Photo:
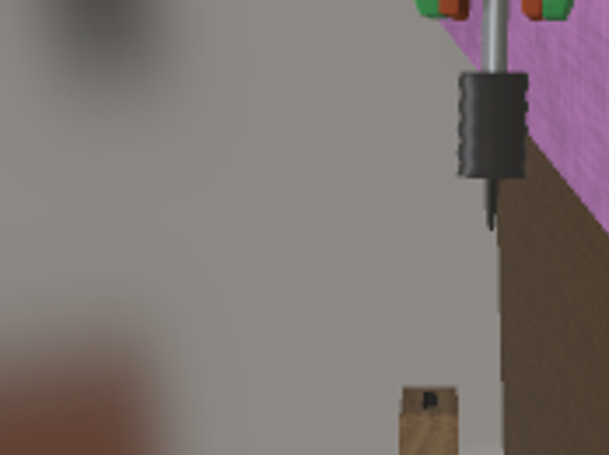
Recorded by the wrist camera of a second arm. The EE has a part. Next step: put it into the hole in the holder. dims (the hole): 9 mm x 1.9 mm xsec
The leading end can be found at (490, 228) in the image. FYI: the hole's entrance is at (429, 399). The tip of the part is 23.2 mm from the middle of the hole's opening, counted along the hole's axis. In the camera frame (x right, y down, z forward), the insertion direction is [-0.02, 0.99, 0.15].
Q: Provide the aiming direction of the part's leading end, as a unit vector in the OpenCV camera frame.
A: [-0.02, 0.98, 0.18]
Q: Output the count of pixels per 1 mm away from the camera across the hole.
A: 1.9
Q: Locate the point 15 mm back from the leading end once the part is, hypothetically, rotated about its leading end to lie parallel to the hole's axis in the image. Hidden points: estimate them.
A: (493, 112)
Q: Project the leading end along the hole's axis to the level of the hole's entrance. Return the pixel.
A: (486, 401)
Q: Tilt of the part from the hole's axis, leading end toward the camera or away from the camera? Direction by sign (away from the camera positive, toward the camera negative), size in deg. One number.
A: 2
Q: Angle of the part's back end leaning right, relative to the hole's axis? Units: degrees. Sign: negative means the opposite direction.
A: 0
